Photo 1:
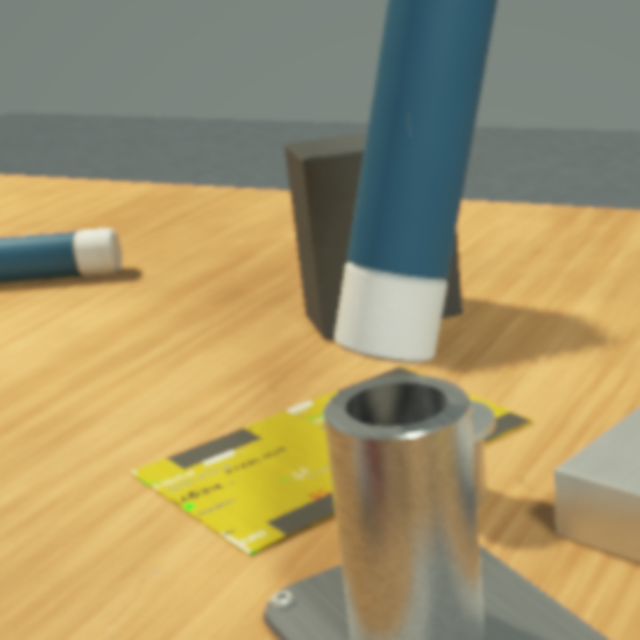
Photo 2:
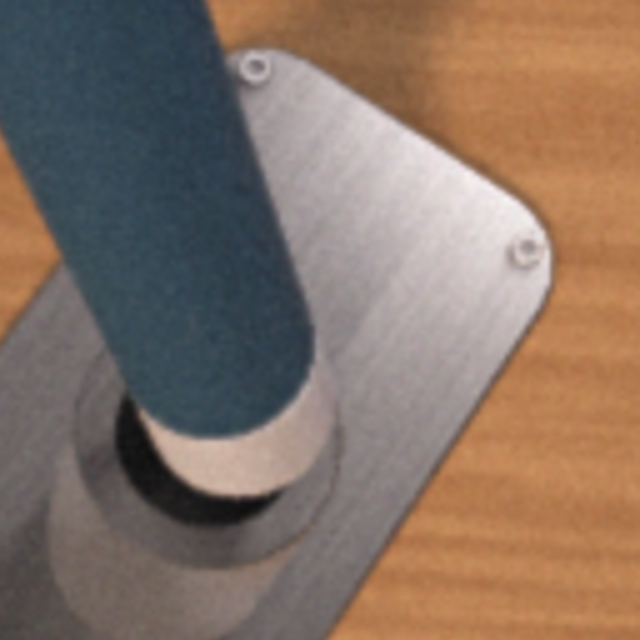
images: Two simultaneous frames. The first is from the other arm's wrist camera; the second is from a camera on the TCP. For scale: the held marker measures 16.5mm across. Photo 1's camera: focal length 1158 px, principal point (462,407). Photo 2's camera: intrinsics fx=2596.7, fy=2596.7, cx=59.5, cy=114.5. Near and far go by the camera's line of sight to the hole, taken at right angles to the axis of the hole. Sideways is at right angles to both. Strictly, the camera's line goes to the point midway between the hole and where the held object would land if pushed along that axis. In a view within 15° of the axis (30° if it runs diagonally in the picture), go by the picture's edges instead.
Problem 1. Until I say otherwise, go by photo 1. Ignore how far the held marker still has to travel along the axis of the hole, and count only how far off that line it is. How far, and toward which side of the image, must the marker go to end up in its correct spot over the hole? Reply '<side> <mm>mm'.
right 1.3mm
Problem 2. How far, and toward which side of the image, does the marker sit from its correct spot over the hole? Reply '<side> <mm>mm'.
left 1.3mm
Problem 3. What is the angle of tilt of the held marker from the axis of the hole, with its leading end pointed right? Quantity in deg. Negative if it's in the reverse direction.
-15
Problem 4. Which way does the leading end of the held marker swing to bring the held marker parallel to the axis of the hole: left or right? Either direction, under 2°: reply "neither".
Right
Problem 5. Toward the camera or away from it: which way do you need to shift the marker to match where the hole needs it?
Away
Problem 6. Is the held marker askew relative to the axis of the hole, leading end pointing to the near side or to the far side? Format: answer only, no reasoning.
Near side
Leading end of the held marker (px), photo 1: (383,352)
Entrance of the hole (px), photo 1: (396,403)
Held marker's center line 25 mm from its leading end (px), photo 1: (409,199)
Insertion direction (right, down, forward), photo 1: [0.06, 0.90, 0.43]
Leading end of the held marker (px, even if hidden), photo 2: (244,411)
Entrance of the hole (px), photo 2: (208,434)
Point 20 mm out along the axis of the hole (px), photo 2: (234,378)
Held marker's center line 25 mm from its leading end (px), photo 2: (195,293)
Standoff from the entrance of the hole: 10.2 mm
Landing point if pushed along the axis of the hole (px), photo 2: (230,439)
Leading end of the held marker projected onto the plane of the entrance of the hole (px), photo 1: (389,408)
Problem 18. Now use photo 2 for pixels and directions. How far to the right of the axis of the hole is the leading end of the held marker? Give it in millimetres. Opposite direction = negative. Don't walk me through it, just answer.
2.0
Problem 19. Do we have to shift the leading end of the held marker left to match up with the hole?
Yes
